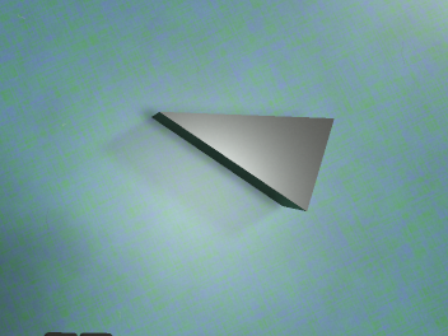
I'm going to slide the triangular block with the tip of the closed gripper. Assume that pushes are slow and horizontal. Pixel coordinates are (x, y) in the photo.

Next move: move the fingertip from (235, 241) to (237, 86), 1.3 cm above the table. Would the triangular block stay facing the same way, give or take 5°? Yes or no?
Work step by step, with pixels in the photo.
In the photo, it goes mostly up.
The center of mass is at (256, 147).
The push's line passes left of the center of mass.
Pushing up, left of the center of mass, turns it clockwise.
Answer: No
